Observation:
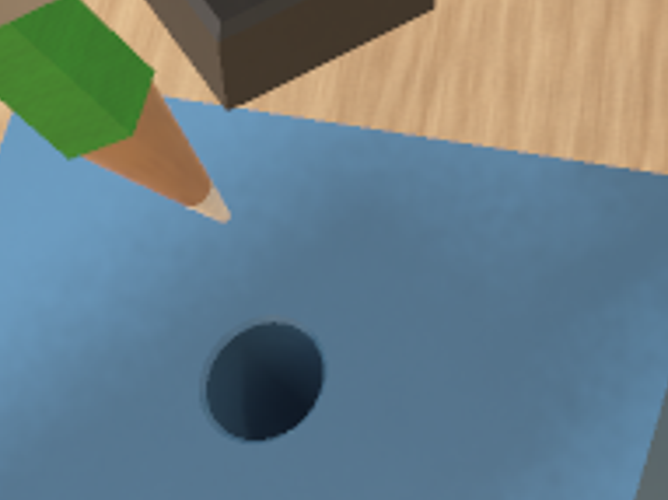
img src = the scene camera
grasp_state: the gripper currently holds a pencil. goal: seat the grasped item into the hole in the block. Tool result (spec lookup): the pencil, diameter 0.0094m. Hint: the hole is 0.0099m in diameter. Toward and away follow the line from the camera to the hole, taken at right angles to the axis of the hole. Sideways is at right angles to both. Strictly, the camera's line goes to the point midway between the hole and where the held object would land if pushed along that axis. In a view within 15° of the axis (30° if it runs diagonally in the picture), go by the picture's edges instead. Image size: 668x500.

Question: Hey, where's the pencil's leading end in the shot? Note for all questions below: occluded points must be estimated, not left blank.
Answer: (224, 216)
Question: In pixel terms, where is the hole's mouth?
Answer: (262, 379)
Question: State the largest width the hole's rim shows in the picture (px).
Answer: 126 px
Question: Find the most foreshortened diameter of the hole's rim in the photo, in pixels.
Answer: 107 px
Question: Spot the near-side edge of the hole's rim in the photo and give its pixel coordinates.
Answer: (301, 416)
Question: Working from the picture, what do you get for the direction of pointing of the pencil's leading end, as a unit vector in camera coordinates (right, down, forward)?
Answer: [0.30, 0.39, 0.87]
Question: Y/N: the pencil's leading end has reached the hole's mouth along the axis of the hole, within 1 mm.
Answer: no
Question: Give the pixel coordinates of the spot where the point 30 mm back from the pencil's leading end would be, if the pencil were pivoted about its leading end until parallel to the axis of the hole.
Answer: (44, 38)
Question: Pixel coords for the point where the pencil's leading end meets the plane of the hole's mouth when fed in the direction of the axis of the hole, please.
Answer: (392, 382)
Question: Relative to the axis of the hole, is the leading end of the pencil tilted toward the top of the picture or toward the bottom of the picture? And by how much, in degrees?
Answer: up, 1°
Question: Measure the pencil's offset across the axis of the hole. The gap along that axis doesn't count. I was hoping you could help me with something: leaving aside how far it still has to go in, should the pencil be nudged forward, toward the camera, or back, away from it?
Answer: back
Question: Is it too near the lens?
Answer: Yes
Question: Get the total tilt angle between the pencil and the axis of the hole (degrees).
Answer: 1°
